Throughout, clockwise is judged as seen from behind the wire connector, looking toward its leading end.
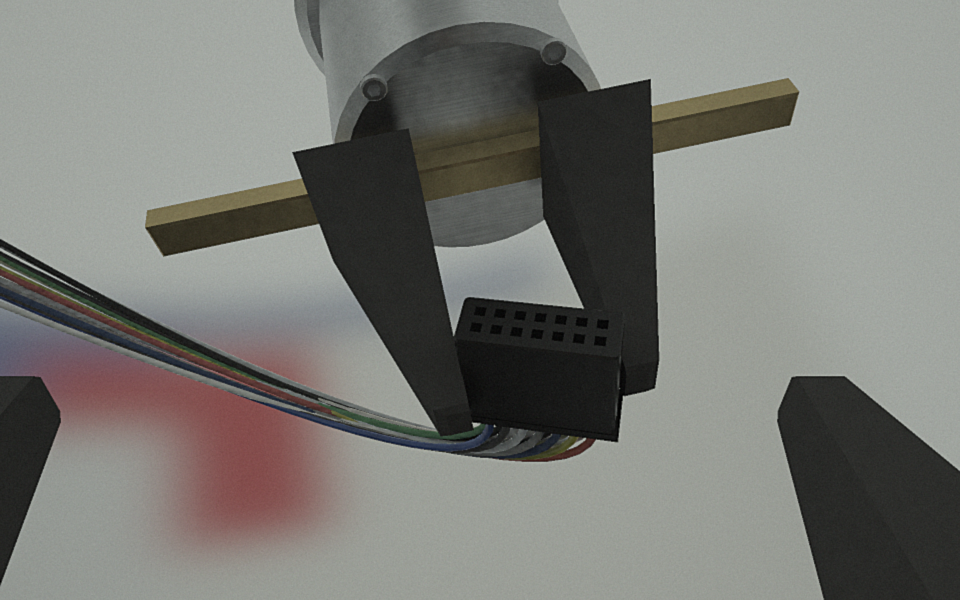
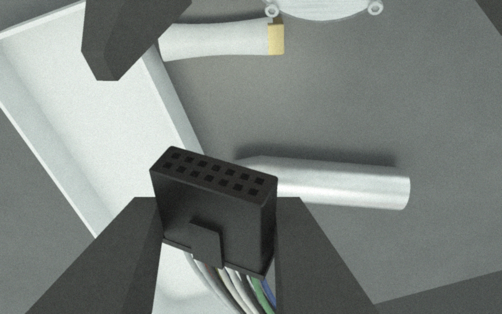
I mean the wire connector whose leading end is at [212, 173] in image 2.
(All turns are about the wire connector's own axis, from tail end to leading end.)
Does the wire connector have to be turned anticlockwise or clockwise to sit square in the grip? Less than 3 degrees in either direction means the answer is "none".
clockwise
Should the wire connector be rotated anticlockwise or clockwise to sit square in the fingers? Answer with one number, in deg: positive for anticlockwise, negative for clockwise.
-23
